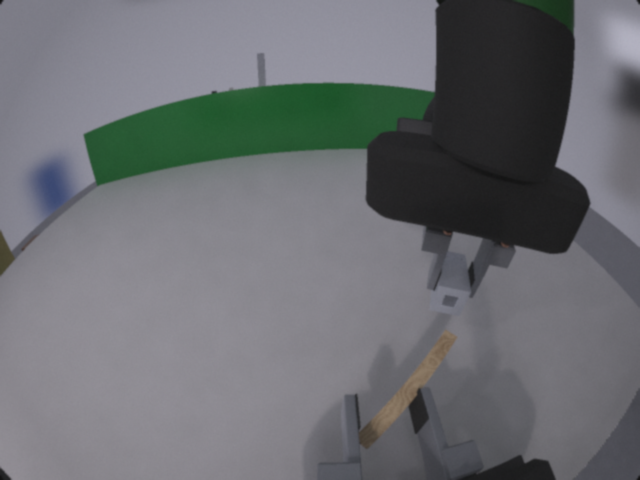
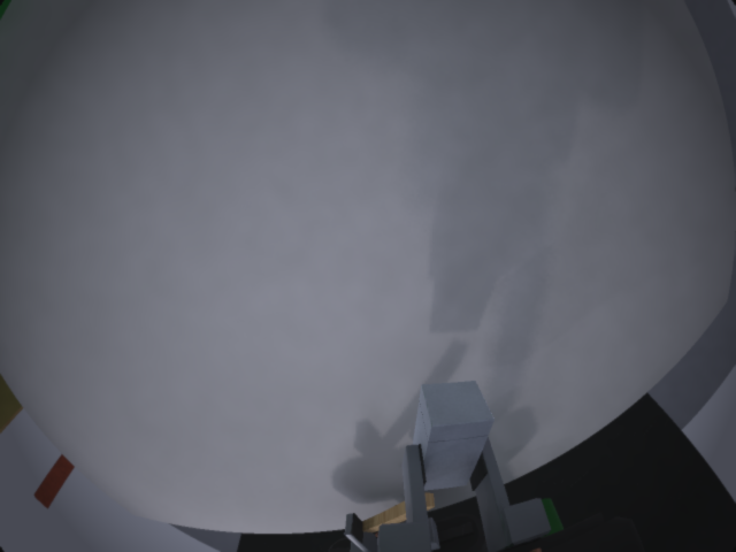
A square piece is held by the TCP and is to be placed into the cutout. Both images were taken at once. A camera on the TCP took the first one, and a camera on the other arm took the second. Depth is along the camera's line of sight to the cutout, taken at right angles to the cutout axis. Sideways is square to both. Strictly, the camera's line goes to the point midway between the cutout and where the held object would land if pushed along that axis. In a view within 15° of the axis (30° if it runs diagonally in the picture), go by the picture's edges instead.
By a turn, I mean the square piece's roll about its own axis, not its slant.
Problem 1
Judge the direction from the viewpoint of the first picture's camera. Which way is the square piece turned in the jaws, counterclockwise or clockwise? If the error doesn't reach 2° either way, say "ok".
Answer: counterclockwise
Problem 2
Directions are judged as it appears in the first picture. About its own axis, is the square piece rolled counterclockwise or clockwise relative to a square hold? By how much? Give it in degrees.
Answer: counterclockwise, 9.6°
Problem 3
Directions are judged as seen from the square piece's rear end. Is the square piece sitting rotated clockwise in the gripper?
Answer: no
